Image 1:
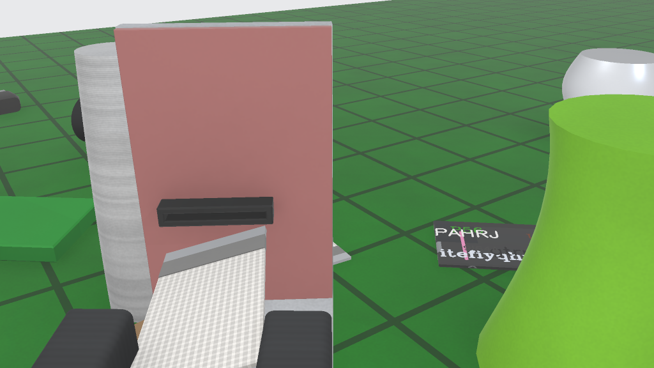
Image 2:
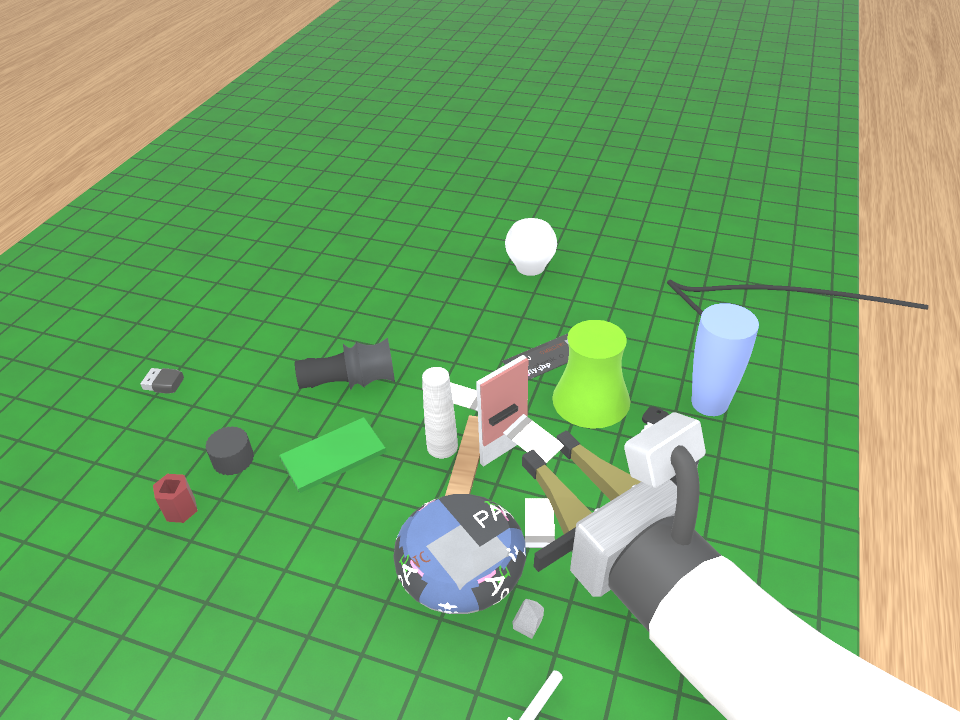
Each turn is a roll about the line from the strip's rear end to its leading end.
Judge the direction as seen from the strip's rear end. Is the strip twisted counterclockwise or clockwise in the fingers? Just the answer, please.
counterclockwise

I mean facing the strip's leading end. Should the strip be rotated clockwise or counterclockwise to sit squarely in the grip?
counterclockwise

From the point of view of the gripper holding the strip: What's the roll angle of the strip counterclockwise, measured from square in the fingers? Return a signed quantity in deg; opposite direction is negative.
14.9

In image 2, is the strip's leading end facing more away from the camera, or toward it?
away
